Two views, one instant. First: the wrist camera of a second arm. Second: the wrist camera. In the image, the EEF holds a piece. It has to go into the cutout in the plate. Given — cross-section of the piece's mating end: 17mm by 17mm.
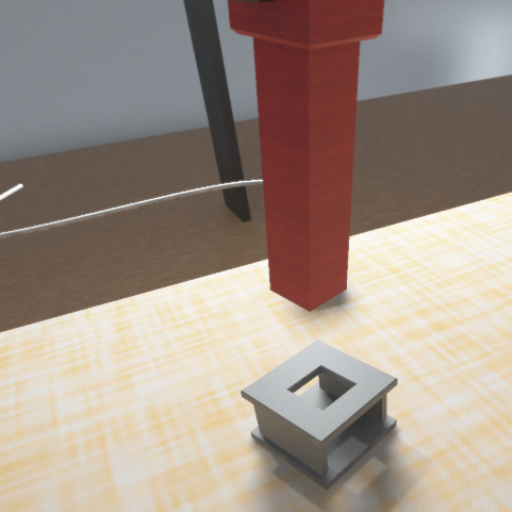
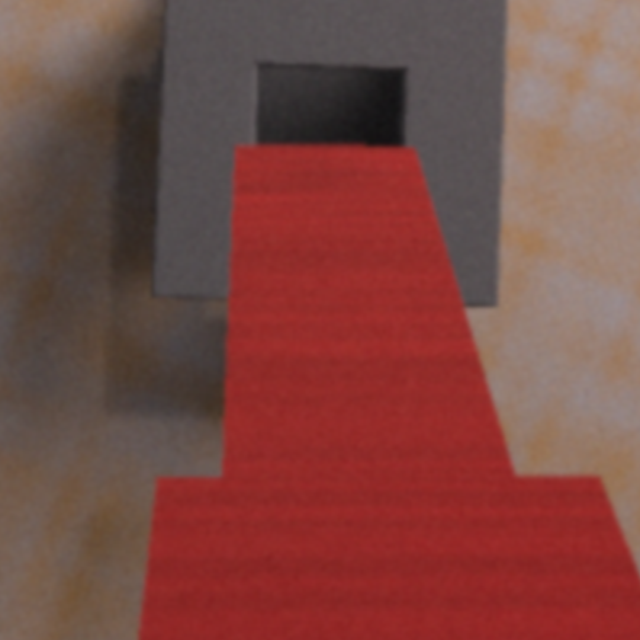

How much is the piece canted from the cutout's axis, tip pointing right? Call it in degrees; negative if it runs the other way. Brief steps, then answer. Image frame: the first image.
Tip at [308, 289]
50 mm back along its center line: [307, 116]
If it were straight, that would be at [289, 113]
The difference has a component of 17.6 px right
At about 4.03 px/mm, that's 17.6 / 4.03 = 4.4 mm
Its tail end leans asin(4.4 / 50) = 5° that way, so its tip points left
Answer: -5
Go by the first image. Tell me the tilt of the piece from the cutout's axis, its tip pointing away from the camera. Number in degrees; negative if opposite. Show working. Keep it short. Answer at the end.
Tip at [308, 289]
50 mm back along its center line: [307, 116]
If it were straight, that would be at [289, 113]
The difference has a component of 2.8 px toward the camera
At about 0.91 px/mm, that's 2.8 / 0.91 = 3.1 mm
Its tail end leans asin(3.1 / 50) = 4° that way, so its tip points away from the camera
Answer: 4
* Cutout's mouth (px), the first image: [321, 386]
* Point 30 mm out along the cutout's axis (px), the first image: [314, 318]
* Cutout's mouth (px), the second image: [327, 142]
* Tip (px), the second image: [322, 234]
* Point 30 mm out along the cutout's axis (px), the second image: [335, 203]
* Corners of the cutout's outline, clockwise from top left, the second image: [257, 67], [403, 72], [397, 218], [251, 214]
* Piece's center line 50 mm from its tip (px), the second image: [354, 517]
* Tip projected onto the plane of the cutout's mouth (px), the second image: [314, 144]
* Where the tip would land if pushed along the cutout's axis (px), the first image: [319, 389]
